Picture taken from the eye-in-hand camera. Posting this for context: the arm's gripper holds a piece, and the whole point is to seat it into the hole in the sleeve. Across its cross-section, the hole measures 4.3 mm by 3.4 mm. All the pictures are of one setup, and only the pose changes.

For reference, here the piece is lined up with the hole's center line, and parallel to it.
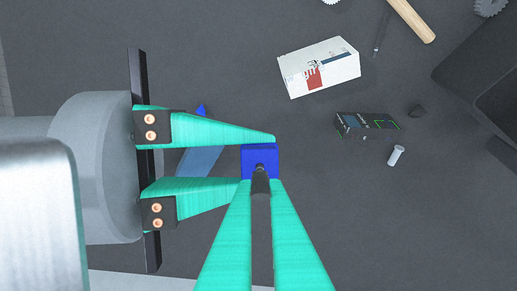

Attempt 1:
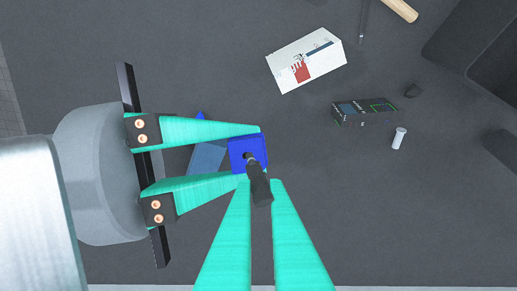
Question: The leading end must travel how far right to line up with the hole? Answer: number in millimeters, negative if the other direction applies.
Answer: -2

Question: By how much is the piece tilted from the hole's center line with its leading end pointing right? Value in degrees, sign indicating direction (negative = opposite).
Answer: -10

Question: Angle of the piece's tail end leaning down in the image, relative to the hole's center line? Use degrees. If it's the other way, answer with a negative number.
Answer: 11

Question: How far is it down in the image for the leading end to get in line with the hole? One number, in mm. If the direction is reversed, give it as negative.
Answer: 2

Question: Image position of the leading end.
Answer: (249, 155)

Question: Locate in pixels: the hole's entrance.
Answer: (246, 156)

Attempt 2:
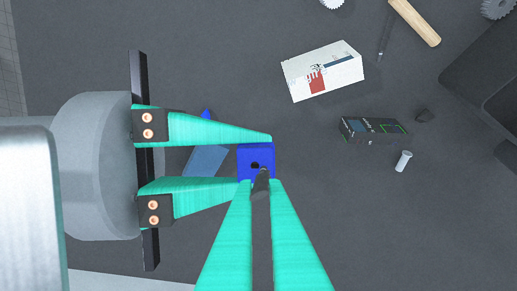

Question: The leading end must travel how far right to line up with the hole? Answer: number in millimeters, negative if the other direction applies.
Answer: -5

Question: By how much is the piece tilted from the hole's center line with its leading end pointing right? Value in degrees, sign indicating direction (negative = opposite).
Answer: 1

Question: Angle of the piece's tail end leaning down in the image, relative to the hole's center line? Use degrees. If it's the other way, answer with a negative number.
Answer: 0

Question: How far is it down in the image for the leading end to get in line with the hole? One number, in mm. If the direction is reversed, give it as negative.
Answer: -1

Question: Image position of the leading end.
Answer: (263, 169)

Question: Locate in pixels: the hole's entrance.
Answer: (254, 165)

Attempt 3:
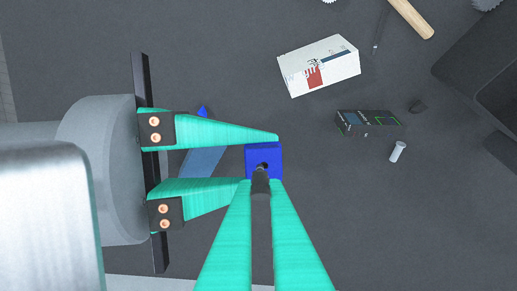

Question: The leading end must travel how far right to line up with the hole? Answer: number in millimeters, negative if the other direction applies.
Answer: 2

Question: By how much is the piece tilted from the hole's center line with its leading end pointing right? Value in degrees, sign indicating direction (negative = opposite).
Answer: 0

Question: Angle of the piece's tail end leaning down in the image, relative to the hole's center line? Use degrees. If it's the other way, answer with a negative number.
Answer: 0

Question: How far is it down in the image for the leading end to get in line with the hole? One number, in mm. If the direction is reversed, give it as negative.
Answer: 0

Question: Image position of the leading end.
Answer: (259, 167)

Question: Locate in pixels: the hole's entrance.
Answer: (263, 166)

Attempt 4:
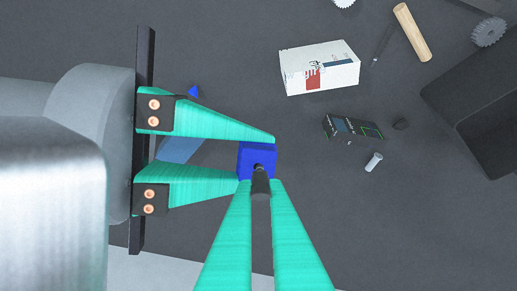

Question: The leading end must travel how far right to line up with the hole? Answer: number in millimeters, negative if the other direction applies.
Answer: -1

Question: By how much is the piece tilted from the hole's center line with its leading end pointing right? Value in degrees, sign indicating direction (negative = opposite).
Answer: 2

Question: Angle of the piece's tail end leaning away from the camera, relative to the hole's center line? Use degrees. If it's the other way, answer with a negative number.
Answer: -4

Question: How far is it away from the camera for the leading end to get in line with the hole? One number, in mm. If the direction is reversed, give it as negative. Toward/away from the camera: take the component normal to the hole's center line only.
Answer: 0

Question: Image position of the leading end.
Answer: (259, 167)

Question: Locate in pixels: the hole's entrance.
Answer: (257, 167)

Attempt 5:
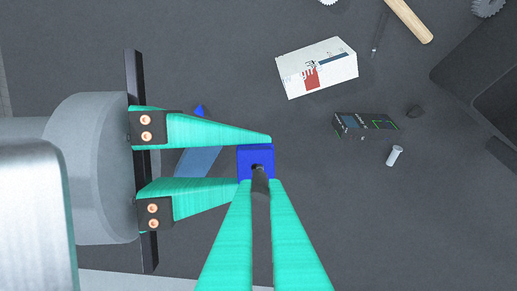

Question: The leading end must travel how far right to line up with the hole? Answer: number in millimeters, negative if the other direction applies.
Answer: -2

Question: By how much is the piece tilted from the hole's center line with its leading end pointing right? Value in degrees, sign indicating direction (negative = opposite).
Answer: 0

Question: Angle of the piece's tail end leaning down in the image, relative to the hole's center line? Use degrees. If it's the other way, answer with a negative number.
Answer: 0

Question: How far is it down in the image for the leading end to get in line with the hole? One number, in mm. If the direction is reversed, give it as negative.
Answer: 0

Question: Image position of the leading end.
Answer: (259, 167)

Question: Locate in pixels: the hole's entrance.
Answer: (255, 167)

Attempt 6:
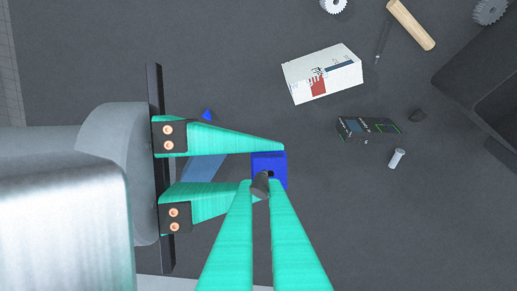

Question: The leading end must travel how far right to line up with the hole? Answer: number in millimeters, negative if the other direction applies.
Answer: 3

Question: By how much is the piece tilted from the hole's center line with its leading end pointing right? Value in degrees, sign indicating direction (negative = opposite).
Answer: 4

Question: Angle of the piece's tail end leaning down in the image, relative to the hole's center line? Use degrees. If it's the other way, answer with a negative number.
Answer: -5

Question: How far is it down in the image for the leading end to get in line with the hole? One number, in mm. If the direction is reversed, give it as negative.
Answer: 3

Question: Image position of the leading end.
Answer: (264, 173)

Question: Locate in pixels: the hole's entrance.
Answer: (270, 174)

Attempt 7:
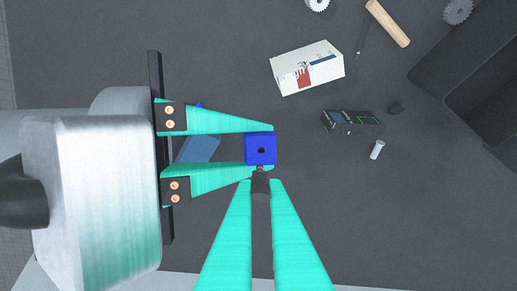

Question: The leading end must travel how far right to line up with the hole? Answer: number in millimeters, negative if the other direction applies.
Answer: 2

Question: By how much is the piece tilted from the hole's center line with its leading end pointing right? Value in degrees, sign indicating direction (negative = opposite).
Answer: 3

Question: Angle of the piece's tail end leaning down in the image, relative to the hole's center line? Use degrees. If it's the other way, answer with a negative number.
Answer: 0

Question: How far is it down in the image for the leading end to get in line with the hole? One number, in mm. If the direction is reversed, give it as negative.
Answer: -5

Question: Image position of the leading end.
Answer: (259, 167)

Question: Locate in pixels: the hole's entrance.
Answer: (261, 150)
